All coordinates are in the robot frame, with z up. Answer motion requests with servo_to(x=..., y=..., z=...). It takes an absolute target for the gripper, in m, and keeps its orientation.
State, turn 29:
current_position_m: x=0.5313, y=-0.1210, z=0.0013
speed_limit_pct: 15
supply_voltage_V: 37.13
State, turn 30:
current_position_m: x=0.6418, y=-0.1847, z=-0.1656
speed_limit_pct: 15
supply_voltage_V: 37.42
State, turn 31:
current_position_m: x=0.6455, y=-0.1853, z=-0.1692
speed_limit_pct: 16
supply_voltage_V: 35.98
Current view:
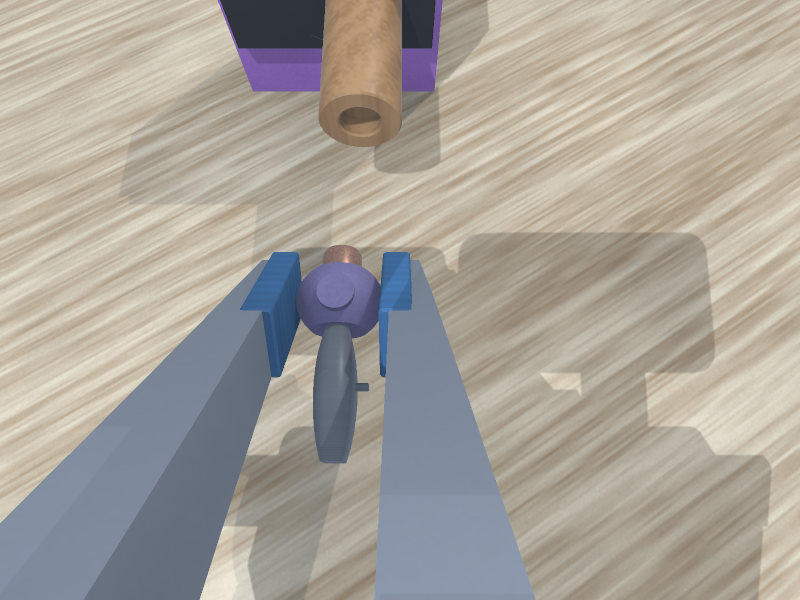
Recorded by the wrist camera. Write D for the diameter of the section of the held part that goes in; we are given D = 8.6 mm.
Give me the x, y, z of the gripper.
x=0.6455, y=-0.1853, z=-0.1692
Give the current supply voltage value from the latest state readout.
35.98 V
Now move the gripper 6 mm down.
servo_to(x=0.6455, y=-0.1853, z=-0.1752)
